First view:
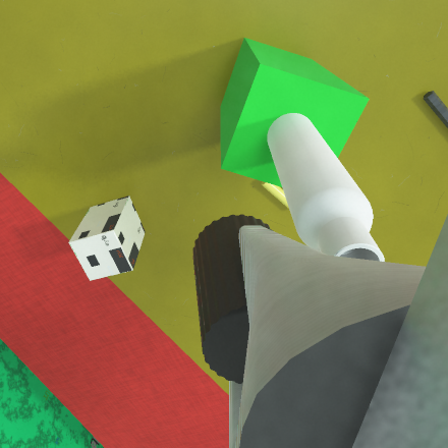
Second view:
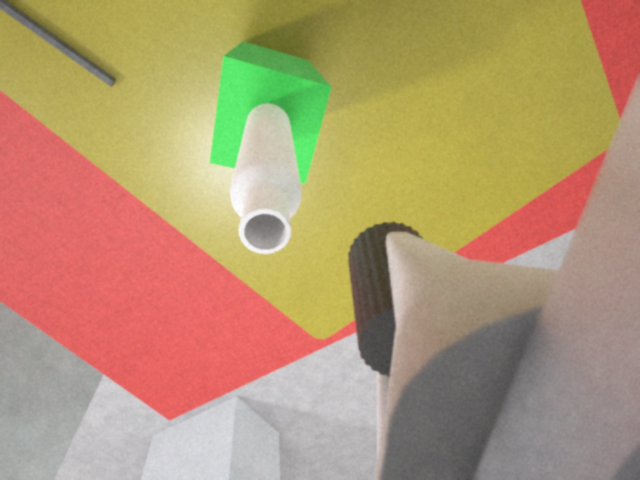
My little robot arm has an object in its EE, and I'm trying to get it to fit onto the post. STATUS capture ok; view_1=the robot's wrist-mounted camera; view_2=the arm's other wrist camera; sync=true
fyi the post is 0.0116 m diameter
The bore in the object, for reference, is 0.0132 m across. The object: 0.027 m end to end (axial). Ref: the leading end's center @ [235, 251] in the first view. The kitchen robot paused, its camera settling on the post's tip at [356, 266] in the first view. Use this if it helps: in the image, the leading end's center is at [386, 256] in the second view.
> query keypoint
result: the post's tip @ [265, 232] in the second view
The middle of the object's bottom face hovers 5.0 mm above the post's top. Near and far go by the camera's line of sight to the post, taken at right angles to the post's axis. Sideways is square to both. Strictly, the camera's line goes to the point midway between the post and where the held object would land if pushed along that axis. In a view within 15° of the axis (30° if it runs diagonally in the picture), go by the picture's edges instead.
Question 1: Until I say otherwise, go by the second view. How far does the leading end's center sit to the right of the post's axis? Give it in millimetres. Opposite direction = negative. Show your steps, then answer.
Leading end at [386, 256], post at [265, 232]
Gap along the axis ≈ 5.0 mm
Pushed straight on, it lands at [381, 244]
Its miss has a component of 109.8 px to the right
Scale that way ≈ 4.29 px/mm
Offset = 109.8 / 4.29 = 25.6 mm
Answer: 25.6

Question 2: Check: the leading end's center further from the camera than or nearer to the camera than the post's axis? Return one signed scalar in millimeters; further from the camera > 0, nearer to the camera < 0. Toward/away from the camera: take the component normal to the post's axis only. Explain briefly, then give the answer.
The second view: leading end at [386, 256], post at [265, 232]
The first view: leading end at [235, 251], post at [356, 266]
Let g be the gap along the axis, d the offset away from the second view's camera, and s the offset to the right in the second view
s ≈ 25.6 mm
In the second view it looks 4.5 mm out along the axis: 0.49 g + 0.83 d - 0.27 s = 4.5
In the first view it looks -11.9 mm out along the axis: 0.63 g - 0.73 d - 0.28 s = -11.9
Solving: g = 5.0 mm, d = 10.8 mm
Answer: 10.8

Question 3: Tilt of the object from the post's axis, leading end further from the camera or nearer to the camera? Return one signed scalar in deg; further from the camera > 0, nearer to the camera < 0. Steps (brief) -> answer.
Leading end at [386, 256]
10 mm back along its center line: [394, 282]
If it were straight, that would be at [399, 282]
The difference has a component of 0.9 px nearer to the camera
At about 3.75 px/mm, that's 0.9 / 3.75 = 0.2 mm
Its rear end leans asin(0.2 / 10) = 1° that way, so its leading end points further from the camera
Answer: 1

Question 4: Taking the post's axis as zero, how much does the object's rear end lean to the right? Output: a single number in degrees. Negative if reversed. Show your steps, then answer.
Leading end at [386, 256]
10 mm back along its center line: [394, 282]
If it were straight, that would be at [399, 282]
The difference has a component of 5.3 px to the left
At about 4.88 px/mm, that's 5.3 / 4.88 = 1.1 mm
Its rear end leans asin(1.1 / 10) = 6° that way, so its leading end points to the right
Answer: -6

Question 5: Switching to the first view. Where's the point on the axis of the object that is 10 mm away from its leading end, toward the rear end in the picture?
[242, 280]

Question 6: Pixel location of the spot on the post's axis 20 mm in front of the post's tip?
[389, 330]

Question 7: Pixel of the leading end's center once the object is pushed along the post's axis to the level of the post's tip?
[234, 239]

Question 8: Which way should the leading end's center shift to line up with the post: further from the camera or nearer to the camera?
Further

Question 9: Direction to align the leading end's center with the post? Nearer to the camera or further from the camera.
Further

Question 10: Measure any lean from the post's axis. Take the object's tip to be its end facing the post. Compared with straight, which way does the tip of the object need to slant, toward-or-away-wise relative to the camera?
Away from the camera

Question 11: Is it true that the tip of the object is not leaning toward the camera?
No
